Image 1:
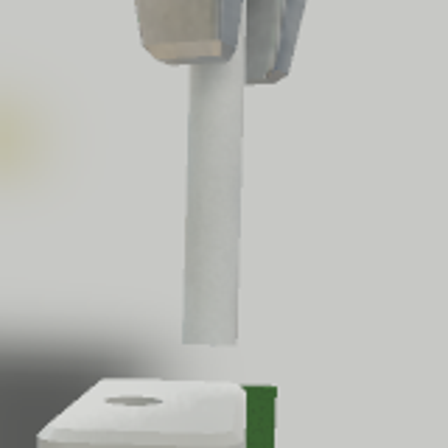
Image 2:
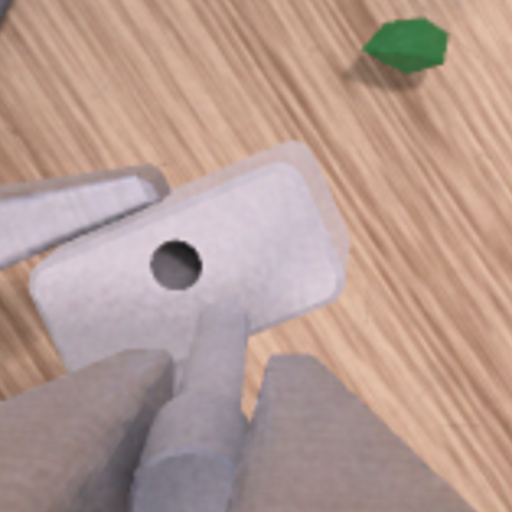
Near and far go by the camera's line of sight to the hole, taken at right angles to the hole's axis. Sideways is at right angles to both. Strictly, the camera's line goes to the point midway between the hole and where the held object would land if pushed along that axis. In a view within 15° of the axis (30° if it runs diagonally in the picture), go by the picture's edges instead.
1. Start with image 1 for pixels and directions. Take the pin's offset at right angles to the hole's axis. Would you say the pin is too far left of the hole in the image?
No

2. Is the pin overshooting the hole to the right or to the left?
right

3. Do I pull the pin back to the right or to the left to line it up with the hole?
left

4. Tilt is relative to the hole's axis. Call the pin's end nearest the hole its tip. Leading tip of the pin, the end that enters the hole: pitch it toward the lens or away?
Away

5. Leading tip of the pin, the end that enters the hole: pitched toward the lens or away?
Toward the lens

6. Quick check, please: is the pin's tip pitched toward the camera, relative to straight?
Yes

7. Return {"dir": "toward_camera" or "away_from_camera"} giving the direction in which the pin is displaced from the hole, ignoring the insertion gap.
{"dir": "away_from_camera"}

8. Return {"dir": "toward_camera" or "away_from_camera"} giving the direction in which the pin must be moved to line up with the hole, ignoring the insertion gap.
{"dir": "toward_camera"}

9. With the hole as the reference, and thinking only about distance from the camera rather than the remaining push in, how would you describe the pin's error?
Further from the camera than the target
